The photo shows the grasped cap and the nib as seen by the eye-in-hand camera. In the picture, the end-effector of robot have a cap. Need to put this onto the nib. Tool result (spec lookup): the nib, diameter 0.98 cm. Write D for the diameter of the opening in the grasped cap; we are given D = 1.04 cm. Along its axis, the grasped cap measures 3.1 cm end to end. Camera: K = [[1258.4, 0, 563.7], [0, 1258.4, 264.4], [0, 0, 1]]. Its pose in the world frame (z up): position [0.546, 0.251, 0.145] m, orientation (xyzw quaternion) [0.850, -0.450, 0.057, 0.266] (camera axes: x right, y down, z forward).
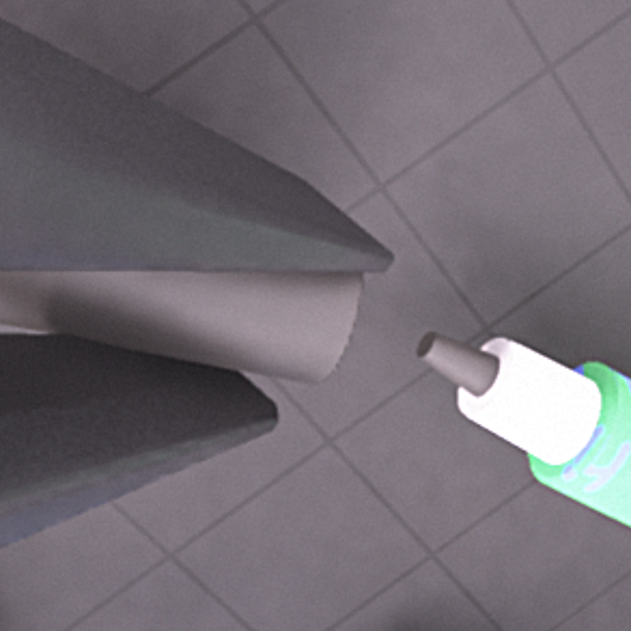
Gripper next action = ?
Tilt the cap's back end 14.0 degrees up in the image, pivoting on its leading end. Shift the cap 1.2 mm up in the image and 3.8 mm farther from the camera. Then guide it straight on.
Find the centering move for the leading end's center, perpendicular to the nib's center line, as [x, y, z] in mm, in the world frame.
[0.0, 0.0, -4.0]
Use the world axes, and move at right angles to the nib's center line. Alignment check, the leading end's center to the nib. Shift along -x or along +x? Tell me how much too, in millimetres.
0.0 mm
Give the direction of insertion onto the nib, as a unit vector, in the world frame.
[0.00, -1.00, 0.00]
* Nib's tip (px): (425, 344)
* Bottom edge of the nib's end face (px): (418, 357)
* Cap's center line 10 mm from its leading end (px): (226, 284)
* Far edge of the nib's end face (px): (420, 341)
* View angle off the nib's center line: 63.4 degrees
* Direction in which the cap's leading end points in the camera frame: [0.84, 0.23, 0.50]
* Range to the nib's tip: 12.7 cm
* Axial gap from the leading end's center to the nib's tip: 12.3 mm
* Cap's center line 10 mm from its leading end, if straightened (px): (237, 259)
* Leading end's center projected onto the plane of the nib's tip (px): (435, 363)
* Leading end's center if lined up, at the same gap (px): (324, 290)
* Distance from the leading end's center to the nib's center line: 4.0 mm
